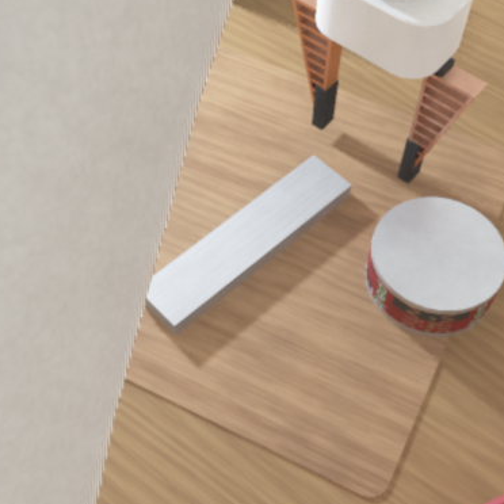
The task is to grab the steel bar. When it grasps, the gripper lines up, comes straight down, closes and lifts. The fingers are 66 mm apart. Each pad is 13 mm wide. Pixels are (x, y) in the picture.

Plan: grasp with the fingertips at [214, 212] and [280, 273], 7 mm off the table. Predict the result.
It's held firmly, and lifts cleanly.
